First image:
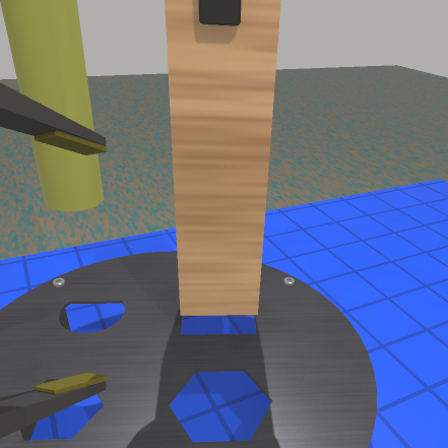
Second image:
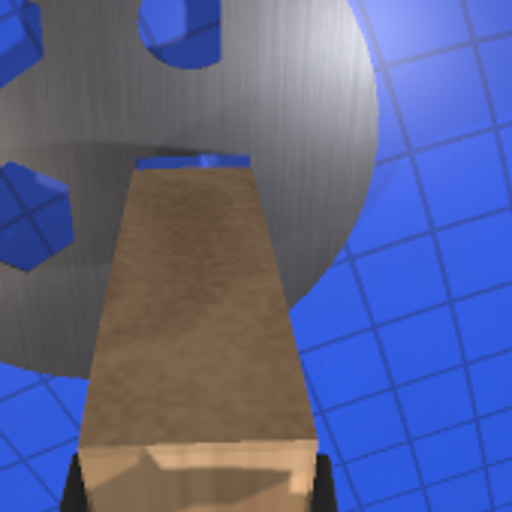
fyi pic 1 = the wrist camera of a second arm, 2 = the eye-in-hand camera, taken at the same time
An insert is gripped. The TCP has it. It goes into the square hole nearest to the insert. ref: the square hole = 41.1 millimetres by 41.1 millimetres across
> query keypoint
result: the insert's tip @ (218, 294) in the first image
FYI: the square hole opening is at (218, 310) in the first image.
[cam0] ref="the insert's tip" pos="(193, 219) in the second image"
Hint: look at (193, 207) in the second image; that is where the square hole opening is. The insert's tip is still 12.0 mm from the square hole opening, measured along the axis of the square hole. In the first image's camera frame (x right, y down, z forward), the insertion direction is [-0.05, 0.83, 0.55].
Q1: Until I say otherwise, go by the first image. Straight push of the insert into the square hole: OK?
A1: Yes. It's lined up and straight, so guide it straight in.
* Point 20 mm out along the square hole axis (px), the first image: (218, 282)
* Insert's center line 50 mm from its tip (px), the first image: (219, 213)
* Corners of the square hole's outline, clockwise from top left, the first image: (184, 290), (251, 289), (256, 333), (180, 334)
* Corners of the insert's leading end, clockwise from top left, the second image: (137, 171), (247, 168), (245, 264), (143, 267)
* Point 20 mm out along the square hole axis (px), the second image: (194, 227)
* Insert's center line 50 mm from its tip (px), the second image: (194, 280)
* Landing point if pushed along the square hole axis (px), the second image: (193, 207)
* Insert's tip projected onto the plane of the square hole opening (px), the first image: (218, 310)
